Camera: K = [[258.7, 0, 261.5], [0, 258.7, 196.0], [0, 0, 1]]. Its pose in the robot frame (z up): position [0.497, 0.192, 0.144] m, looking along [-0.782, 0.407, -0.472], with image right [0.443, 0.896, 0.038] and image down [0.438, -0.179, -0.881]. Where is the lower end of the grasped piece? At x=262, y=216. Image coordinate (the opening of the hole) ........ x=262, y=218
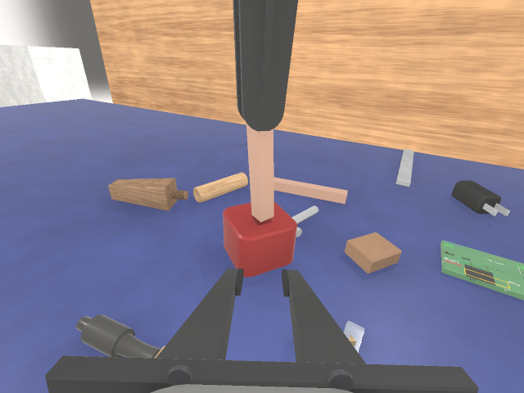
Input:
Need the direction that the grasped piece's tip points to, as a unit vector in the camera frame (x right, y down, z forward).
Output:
[0.03, 0.86, 0.50]
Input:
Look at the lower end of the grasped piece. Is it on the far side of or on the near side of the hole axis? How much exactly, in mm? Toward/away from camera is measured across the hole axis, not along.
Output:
Near side, 3 mm
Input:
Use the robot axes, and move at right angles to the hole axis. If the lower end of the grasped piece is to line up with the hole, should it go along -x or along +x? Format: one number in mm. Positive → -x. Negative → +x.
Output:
3
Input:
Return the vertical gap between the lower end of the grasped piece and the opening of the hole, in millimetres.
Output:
4 mm
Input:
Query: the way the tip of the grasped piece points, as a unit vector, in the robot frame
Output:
[0.00, 0.08, -1.00]
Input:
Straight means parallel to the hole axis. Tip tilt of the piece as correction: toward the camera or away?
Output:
As correction, the tip should be tilted 2° toward the camera.
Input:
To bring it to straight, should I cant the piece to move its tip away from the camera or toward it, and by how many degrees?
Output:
Tip toward the camera, 2°
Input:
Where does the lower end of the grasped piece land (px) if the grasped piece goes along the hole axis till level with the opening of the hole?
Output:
x=262, y=221
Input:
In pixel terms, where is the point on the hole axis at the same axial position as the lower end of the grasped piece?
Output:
x=262, y=214
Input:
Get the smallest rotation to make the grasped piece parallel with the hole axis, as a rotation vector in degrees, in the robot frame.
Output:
[-4, 0, 0]
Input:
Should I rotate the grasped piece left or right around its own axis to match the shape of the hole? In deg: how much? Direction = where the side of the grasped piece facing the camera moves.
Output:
Hard to tell from this view: somewhere between 25° left and 3° right. A closer look or another angle would help.
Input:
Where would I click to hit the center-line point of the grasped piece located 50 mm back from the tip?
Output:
x=260, y=152
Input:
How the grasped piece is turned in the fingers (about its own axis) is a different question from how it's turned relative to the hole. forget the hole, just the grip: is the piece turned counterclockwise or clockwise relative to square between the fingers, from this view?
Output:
counterclockwise
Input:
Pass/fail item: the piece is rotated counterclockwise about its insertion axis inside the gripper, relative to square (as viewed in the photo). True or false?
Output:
True
